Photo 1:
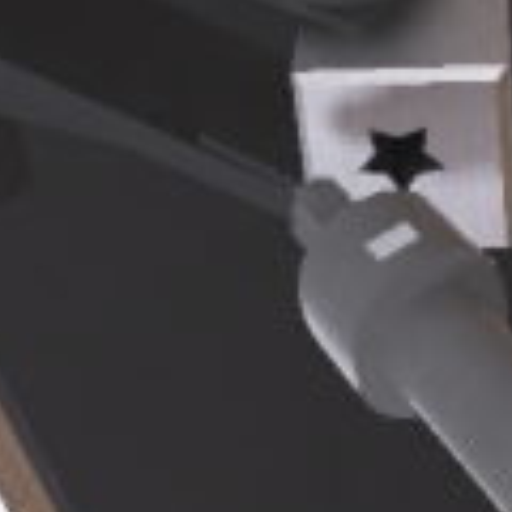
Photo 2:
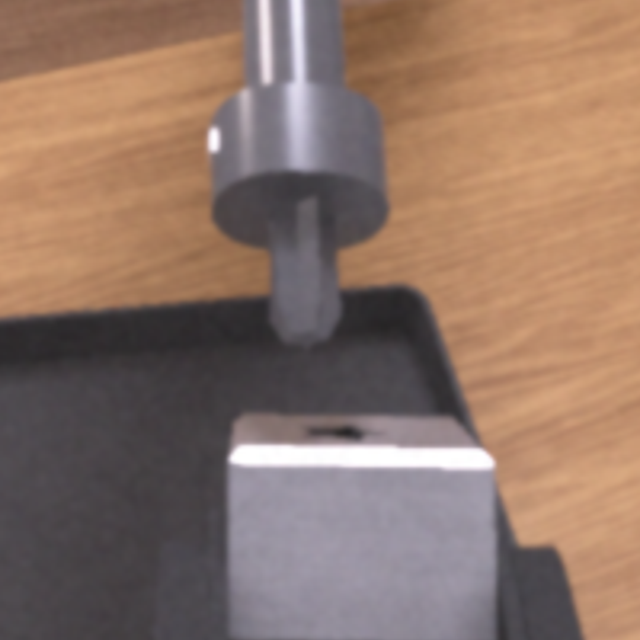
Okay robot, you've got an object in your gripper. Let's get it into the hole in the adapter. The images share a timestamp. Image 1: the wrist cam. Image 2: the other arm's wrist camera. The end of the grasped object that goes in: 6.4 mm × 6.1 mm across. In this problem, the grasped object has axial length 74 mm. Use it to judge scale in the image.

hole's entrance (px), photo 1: x=400, y=158
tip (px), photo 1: x=307, y=195
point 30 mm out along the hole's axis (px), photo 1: x=380, y=380
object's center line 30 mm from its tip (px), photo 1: x=475, y=383
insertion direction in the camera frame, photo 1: [0.01, -0.54, 0.84]
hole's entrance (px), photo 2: x=340, y=432
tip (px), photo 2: x=304, y=338
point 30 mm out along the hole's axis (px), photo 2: x=339, y=113
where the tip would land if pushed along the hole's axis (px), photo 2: x=304, y=447
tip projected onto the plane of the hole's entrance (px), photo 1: x=317, y=132
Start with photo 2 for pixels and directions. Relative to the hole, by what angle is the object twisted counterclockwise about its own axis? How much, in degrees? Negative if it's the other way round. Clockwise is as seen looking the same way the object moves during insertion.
7
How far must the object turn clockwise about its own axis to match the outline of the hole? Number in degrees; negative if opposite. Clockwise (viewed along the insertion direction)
7
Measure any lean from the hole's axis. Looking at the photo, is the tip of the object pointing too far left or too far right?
It's pointing too far right.
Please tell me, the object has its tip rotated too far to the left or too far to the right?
Too far to the right.
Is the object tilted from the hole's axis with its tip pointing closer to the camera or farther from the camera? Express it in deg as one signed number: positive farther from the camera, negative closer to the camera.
-33
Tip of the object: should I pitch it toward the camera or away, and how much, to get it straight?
Away, 33°
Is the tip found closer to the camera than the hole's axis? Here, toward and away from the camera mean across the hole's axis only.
yes
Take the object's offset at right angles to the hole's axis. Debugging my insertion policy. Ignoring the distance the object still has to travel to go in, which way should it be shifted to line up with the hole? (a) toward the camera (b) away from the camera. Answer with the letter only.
b
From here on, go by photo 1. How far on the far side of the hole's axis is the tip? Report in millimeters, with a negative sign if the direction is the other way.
-2
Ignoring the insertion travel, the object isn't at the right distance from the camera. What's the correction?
Move it farther from the camera.
